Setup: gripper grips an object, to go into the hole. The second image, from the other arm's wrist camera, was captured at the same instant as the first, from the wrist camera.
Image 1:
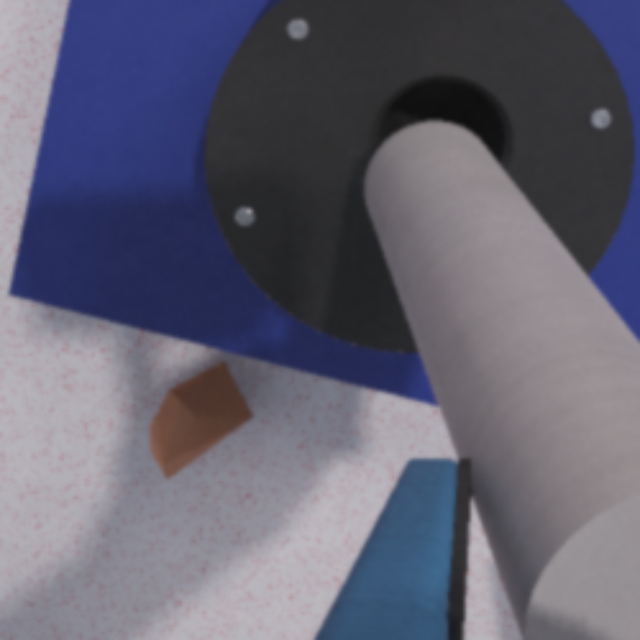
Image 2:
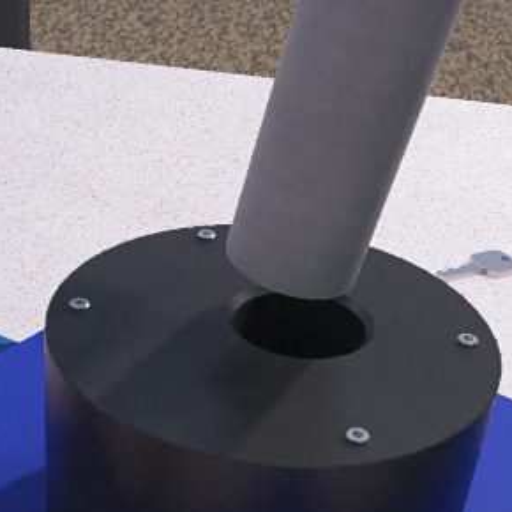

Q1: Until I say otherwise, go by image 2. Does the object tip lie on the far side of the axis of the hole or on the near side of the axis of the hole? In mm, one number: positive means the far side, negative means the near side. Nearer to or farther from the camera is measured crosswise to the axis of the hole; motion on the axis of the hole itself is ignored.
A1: -3.0
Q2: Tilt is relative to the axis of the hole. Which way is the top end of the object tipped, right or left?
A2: It's tipped right.
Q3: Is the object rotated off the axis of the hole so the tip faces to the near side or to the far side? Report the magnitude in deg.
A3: 1 degree to the far side
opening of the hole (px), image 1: [441, 143]
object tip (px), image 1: [430, 184]
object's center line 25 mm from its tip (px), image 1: [456, 231]
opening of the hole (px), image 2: [300, 318]
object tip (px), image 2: [290, 260]
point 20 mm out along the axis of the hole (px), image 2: [312, 242]
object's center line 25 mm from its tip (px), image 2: [324, 161]
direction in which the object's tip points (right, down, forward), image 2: [-0.21, 0.76, 0.62]
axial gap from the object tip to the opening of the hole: 16.4 mm
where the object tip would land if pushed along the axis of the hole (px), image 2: [281, 322]
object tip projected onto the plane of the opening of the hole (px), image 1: [427, 158]
